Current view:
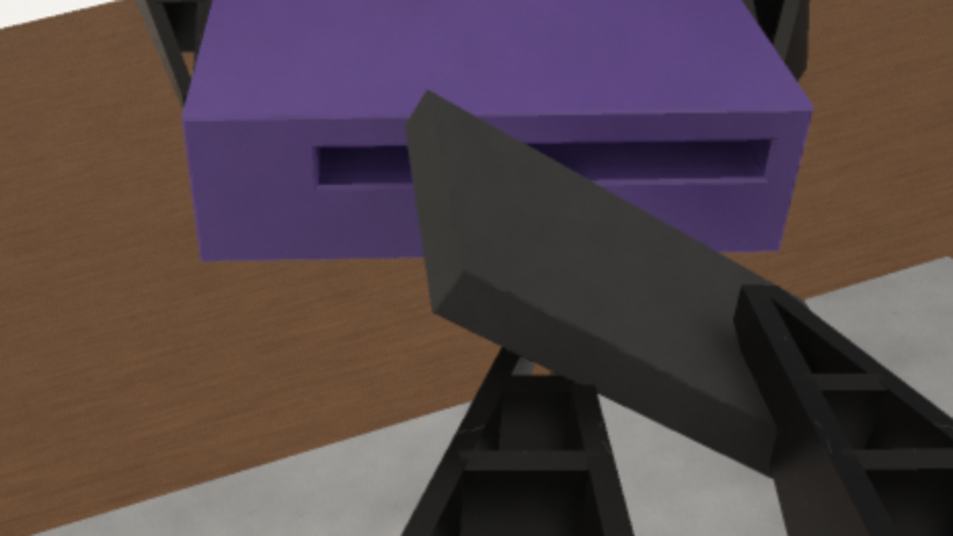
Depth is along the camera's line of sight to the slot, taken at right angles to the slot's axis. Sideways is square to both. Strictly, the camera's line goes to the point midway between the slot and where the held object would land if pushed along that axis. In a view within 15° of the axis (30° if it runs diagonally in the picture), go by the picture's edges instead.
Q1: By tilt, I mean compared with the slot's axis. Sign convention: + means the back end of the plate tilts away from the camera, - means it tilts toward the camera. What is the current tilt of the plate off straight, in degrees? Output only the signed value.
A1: -4
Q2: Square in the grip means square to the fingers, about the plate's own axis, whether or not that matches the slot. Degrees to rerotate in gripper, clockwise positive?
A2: -31°
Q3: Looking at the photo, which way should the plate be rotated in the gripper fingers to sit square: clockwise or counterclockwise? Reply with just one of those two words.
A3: counterclockwise
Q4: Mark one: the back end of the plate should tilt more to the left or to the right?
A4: left
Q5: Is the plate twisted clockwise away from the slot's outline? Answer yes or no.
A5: Yes
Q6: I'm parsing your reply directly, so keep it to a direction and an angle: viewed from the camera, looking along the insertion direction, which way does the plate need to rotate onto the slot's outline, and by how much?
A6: counterclockwise 31°
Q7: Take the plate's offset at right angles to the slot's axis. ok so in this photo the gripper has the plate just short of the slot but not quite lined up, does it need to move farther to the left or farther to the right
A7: farther to the left
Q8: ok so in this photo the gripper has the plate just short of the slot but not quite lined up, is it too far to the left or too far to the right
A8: too far to the right
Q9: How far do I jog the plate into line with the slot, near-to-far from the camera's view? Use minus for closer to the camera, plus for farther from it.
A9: -5.2 mm
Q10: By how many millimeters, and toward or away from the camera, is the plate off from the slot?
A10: 5.2 mm away from the camera.
